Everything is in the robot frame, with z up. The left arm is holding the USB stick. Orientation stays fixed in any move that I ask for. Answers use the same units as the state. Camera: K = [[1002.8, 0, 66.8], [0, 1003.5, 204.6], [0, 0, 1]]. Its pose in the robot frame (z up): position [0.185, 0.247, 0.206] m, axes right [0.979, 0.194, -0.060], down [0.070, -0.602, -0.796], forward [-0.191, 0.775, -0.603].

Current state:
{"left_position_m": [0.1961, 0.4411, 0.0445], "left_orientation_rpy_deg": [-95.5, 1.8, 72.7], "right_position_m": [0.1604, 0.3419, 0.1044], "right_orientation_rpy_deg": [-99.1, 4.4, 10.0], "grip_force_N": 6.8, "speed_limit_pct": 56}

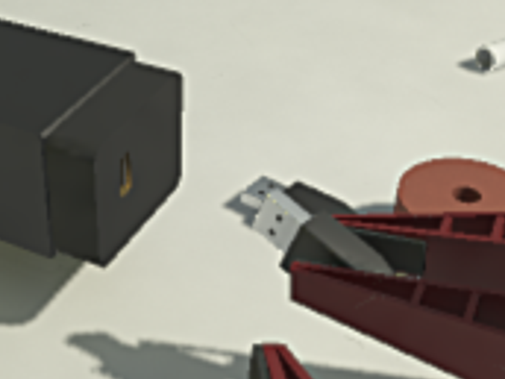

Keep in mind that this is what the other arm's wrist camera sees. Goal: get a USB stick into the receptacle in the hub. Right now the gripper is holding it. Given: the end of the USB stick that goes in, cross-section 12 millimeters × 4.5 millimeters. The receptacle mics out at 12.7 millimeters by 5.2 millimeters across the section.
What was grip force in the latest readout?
6.8 N
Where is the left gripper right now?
[0.1961, 0.4411, 0.0445]
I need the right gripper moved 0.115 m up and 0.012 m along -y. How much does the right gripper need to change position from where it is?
[0.0000, -0.0120, 0.1150]
